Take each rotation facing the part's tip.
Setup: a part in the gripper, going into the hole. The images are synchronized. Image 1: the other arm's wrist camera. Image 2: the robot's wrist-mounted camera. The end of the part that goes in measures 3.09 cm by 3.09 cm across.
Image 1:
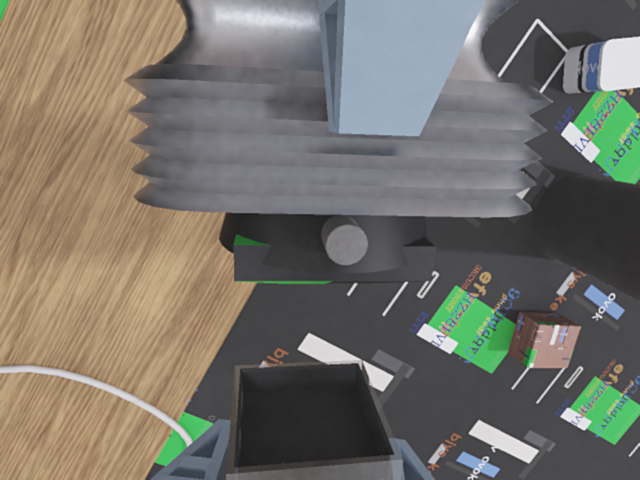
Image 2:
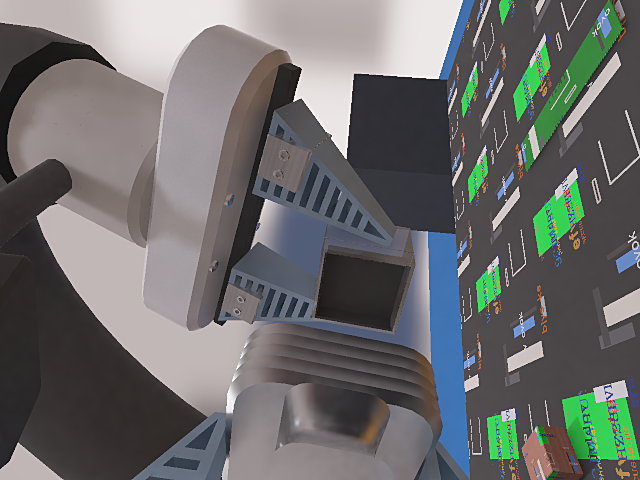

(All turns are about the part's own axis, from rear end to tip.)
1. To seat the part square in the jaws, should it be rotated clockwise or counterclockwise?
clockwise
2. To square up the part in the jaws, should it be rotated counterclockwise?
no
